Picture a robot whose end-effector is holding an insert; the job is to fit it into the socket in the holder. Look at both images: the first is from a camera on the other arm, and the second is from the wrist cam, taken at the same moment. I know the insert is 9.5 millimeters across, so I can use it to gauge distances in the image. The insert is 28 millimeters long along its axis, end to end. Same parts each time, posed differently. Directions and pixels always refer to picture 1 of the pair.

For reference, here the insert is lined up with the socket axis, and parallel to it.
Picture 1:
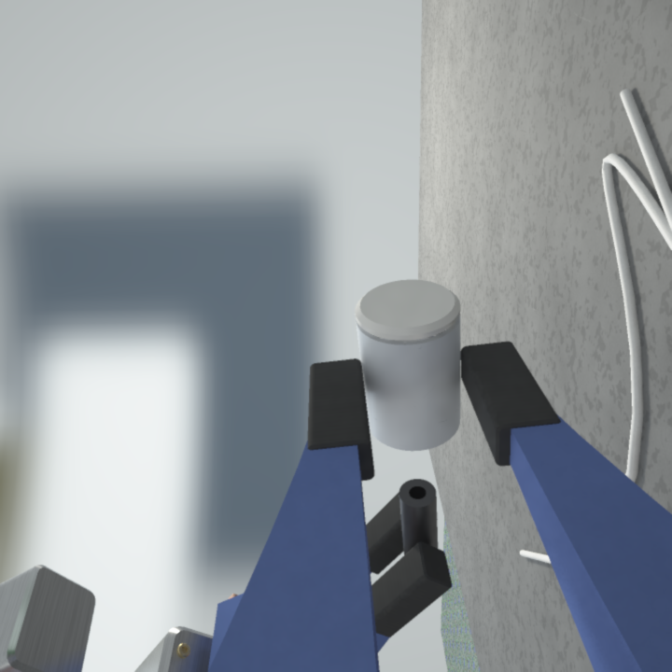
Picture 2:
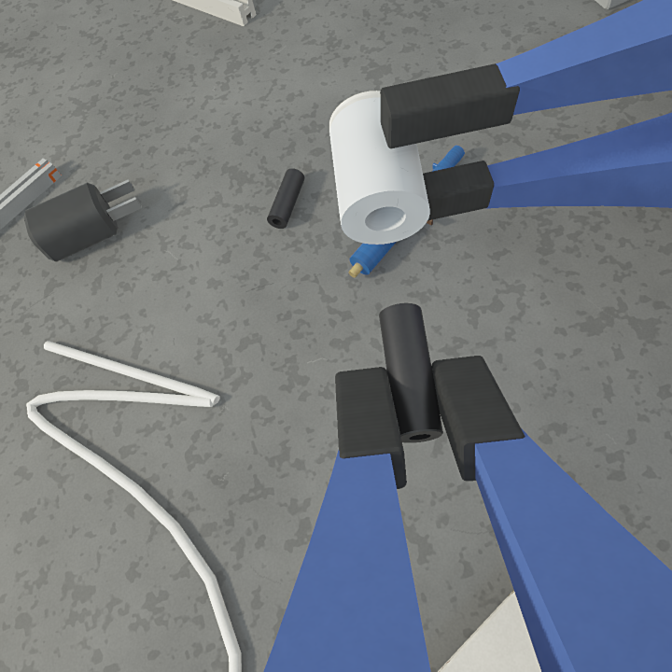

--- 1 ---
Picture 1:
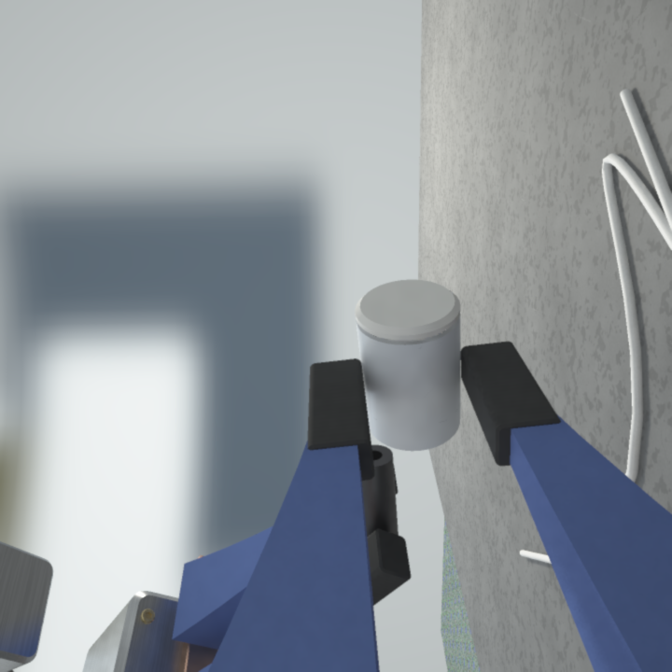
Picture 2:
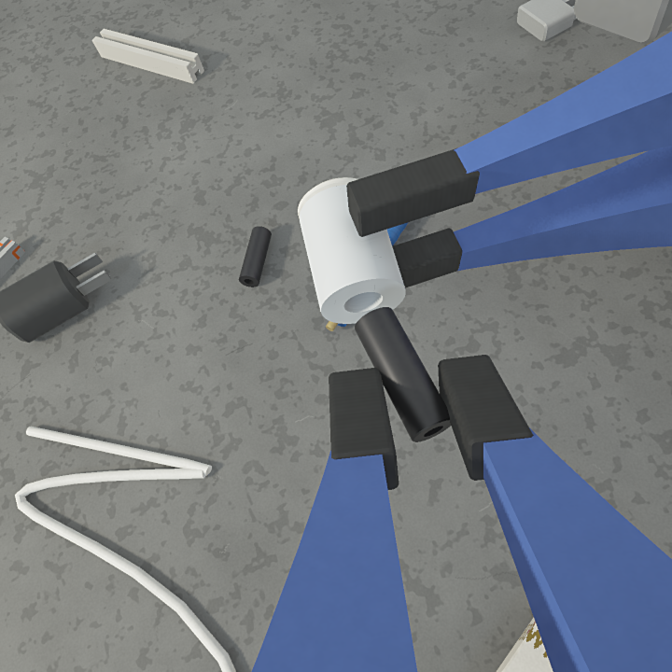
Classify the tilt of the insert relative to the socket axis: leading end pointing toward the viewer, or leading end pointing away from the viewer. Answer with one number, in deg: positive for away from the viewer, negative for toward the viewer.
+11.5
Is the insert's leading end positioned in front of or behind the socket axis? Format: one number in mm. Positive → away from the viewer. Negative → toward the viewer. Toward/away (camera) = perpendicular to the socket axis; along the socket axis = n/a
-0.9
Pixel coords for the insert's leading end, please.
[373, 455]
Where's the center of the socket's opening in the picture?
[413, 418]
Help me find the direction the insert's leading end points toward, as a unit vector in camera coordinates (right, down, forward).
[-0.10, -0.92, -0.37]

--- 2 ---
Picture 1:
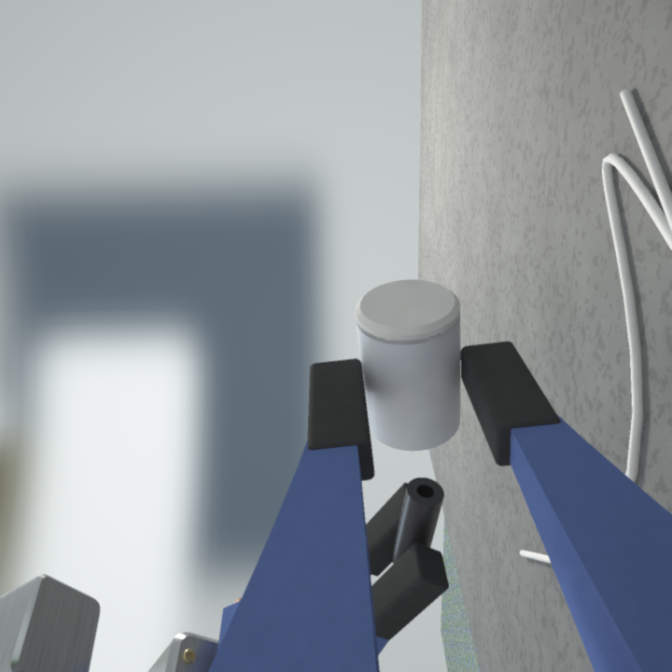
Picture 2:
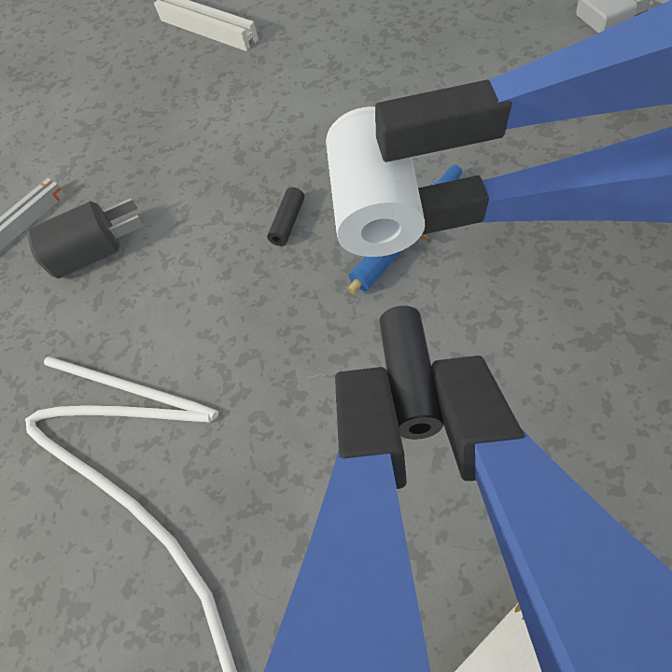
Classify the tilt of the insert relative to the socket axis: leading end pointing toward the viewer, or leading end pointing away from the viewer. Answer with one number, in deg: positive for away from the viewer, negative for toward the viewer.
+1.1
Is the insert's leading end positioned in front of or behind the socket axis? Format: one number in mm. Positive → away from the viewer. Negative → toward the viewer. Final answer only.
-1.1
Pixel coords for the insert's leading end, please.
[425, 491]
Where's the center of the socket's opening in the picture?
[413, 418]
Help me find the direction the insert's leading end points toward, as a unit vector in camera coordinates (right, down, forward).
[0.08, -0.83, -0.55]

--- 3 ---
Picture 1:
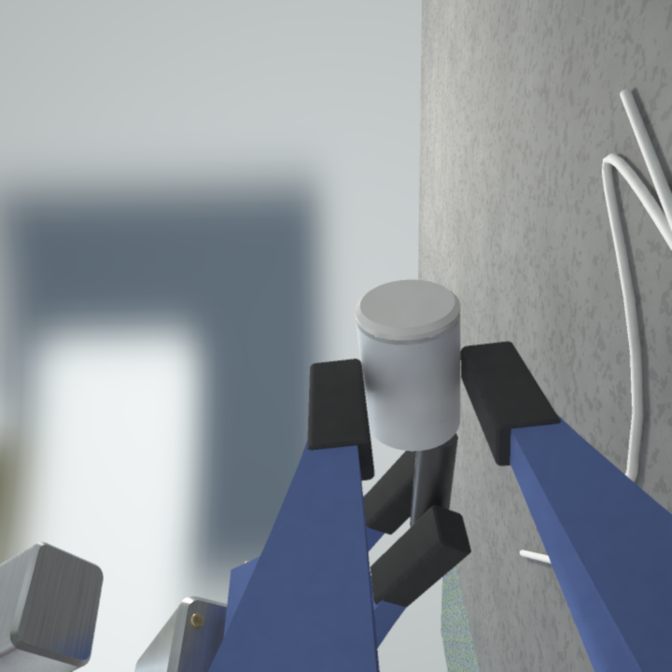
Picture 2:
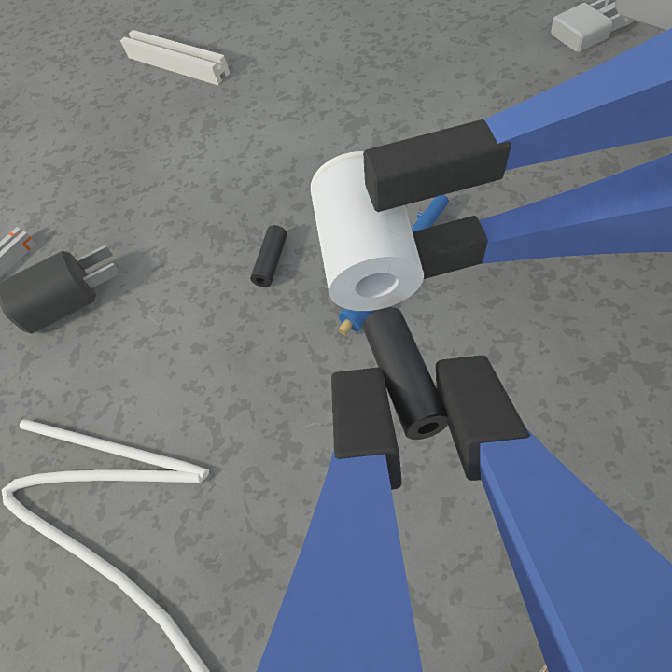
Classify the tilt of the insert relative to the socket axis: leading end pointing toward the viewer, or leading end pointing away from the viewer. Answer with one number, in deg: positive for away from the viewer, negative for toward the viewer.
+8.8
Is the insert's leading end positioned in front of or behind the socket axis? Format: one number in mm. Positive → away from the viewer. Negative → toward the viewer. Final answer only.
+0.6
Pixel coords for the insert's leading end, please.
[437, 435]
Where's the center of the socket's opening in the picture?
[413, 418]
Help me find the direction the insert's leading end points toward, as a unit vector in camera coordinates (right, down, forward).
[0.01, -0.90, -0.43]

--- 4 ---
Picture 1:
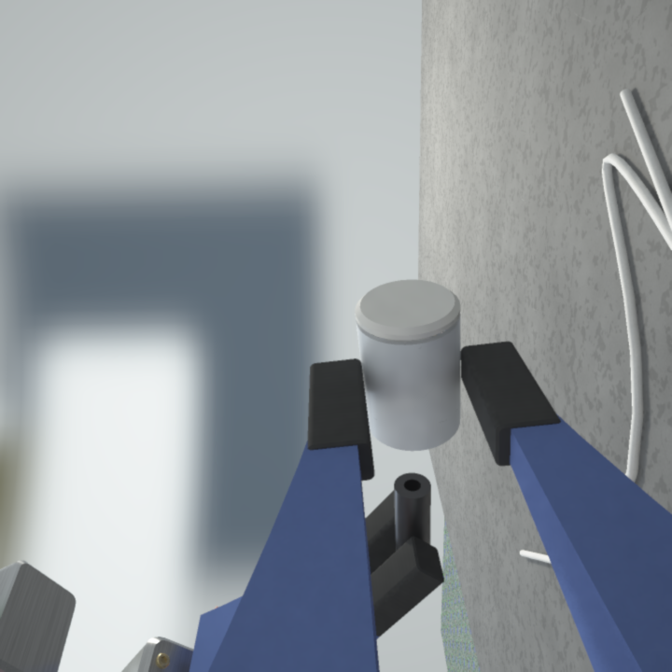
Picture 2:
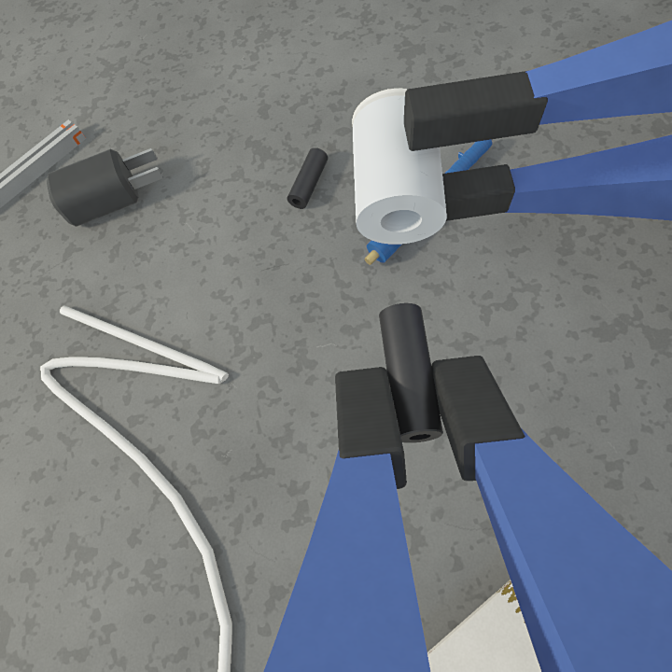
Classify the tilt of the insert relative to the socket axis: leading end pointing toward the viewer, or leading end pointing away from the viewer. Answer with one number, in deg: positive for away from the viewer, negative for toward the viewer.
+4.9
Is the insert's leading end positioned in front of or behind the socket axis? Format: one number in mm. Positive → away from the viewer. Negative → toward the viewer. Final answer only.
+1.5
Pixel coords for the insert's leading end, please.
[412, 485]
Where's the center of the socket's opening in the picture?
[413, 418]
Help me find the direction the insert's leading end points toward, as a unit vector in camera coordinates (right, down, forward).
[-0.07, -0.88, -0.48]
